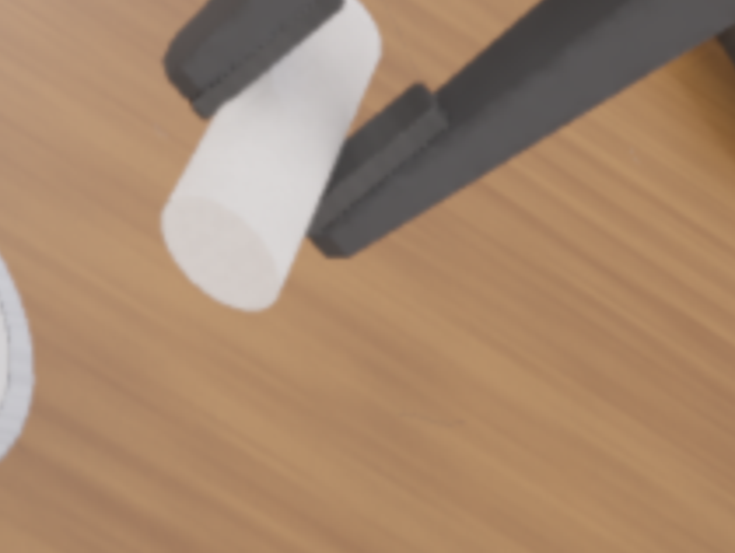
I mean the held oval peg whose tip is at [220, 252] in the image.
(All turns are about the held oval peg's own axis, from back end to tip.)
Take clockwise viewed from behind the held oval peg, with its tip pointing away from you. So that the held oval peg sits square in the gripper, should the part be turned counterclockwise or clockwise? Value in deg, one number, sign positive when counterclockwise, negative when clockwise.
4

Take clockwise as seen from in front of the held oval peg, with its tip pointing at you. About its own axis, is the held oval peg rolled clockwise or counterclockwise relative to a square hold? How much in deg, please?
counterclockwise, 4°
